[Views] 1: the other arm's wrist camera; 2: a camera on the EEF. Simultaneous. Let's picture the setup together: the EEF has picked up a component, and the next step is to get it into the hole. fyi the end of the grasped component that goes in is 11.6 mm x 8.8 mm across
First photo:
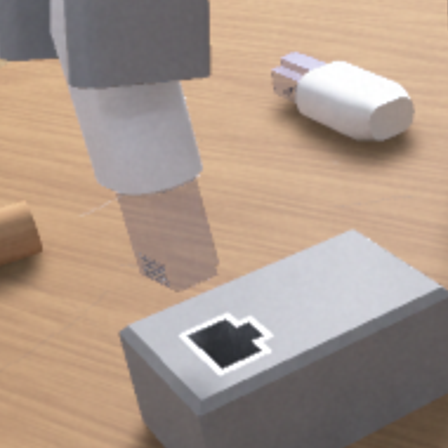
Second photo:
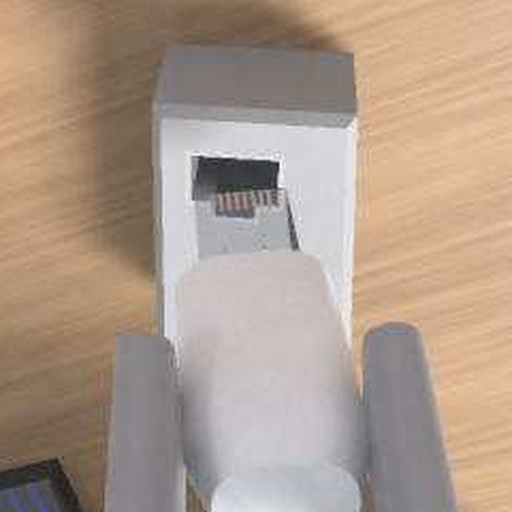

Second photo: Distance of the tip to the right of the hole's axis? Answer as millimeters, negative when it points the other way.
1.3
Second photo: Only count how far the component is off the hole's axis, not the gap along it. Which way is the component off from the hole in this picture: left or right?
right
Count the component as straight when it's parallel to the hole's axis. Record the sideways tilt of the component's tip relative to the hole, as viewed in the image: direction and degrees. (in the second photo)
Left, 9.1°
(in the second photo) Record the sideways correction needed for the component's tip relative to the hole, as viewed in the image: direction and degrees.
Right, 9.1°
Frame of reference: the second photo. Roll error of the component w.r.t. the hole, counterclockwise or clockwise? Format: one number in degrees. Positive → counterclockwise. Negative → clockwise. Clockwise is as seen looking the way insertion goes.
3.8
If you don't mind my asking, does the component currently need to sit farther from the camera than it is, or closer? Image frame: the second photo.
farther
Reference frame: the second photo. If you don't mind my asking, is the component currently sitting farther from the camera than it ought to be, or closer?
closer
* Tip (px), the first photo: [178, 275]
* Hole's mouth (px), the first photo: [224, 343]
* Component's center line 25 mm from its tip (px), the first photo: [130, 108]
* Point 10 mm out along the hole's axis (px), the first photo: [212, 287]
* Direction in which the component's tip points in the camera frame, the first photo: [0.19, 0.90, 0.40]
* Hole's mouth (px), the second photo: [234, 180]
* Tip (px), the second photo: [241, 213]
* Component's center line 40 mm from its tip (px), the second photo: [282, 479]
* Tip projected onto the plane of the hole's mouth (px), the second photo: [247, 156]
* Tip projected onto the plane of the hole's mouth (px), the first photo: [195, 348]
